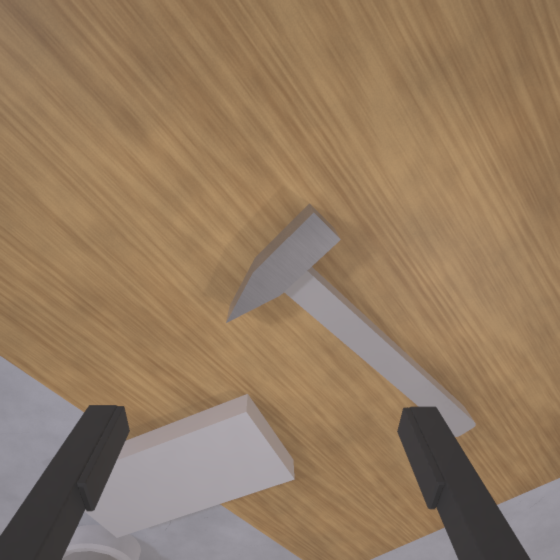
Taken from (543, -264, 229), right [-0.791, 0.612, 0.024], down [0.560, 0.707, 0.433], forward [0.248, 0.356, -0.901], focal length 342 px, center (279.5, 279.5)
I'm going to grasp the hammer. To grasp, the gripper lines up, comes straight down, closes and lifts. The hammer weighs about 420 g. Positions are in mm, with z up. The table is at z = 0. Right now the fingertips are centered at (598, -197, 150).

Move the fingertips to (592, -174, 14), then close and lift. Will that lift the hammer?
Yes.
